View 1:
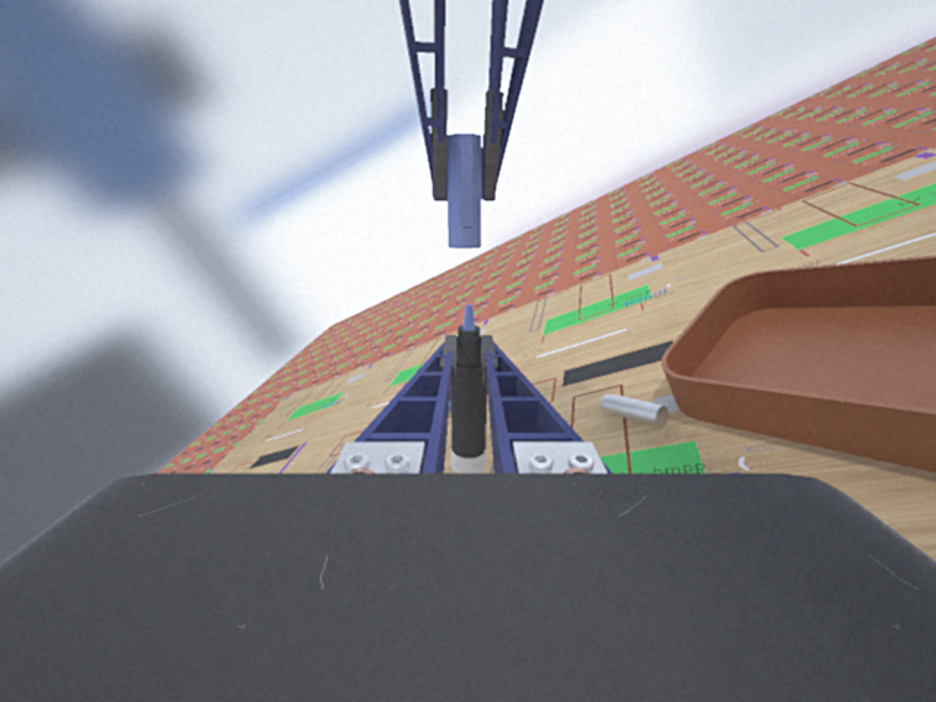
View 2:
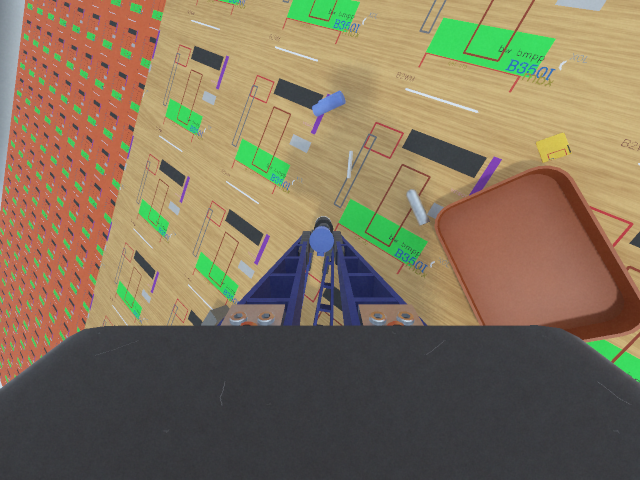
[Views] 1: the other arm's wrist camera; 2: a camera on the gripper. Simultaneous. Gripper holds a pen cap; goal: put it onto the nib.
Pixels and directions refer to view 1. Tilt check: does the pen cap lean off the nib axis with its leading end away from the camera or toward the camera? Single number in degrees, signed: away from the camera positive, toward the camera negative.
-3
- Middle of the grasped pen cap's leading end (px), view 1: [464, 247]
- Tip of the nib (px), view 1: [469, 305]
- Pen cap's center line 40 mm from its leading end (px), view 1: [463, 142]
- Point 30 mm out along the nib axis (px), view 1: [469, 237]
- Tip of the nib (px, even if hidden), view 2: [323, 232]
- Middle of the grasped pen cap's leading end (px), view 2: [321, 235]
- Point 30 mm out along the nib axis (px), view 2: [324, 236]
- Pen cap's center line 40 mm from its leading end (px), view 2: [321, 240]
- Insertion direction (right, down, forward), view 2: [0.00, -0.12, 0.99]
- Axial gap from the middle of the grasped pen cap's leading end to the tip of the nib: 25.8 mm
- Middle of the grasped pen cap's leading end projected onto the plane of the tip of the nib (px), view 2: [321, 232]
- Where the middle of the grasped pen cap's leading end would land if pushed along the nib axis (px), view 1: [465, 305]
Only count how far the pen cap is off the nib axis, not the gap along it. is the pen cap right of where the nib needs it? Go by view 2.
no
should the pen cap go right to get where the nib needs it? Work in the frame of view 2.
yes
